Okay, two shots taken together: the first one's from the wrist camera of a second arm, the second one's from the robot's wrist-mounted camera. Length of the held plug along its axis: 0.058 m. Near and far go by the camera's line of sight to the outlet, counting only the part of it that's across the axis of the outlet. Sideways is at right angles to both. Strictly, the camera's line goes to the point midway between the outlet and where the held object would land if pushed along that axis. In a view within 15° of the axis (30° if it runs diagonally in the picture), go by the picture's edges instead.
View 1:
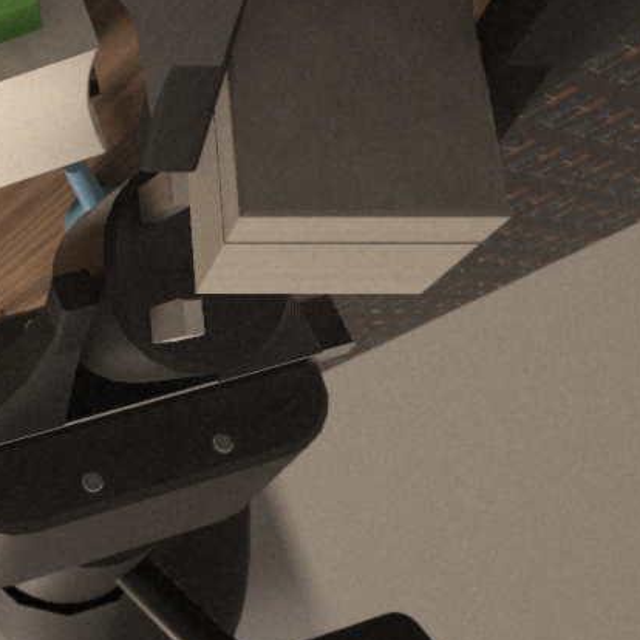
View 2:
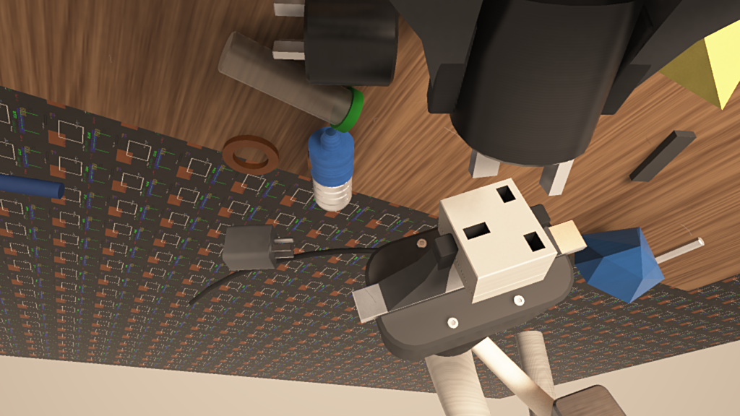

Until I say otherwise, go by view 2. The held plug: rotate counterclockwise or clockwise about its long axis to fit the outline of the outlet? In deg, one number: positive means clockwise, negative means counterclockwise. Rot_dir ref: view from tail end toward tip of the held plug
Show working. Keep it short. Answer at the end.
Across its tip, its midline runs from (470, 175) to (538, 168)
Matched to the outlet, that would run from (471, 177) to (536, 165)
So it's rolled about 6° clockwise
Answer: -6
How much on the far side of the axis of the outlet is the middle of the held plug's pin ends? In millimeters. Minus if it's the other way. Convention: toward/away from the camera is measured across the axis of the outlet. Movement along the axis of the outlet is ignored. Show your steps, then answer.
View 2: tip at (504, 171), outlet at (495, 224)
View 1: tip at (240, 247), outlet at (294, 176)
Let g be the gap along the axis, d the offset away from view 2's camera, and s the offset to the right in view 2
s ≈ -1.2 mm
In view 2 it looks 16.9 mm out along the axis: 0.53 g + 0.85 d + 0.01 s = 16.9
In view 1 it looks 14.2 mm out along the axis: 0.54 g - 0.28 d + 0.79 s = 14.2
Solving: g = 29.0 mm, d = 1.8 mm
Answer: 1.8
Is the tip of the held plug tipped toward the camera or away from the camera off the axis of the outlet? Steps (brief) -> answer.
Tip at (504, 171)
50 mm back along its center line: (546, 4)
If it were straight, that would be at (538, 34)
The difference has a component of 38.9 px away from the camera
At about 2.66 px/mm, that's 38.9 / 2.66 = 14.6 mm
Its tail end leans asin(14.6 / 50) = 17° that way, so its tip points toward the camera
Answer: toward
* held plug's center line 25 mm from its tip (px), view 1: (183, 270)
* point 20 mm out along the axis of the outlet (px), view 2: (503, 193)
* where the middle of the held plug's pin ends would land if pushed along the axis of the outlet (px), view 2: (493, 219)
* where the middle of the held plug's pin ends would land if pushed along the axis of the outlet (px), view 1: (292, 162)
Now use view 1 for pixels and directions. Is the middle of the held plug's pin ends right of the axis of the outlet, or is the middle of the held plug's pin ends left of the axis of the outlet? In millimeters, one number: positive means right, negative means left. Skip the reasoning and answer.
-1.4
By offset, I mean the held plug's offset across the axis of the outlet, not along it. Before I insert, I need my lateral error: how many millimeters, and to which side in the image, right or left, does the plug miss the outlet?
1.4 mm, left
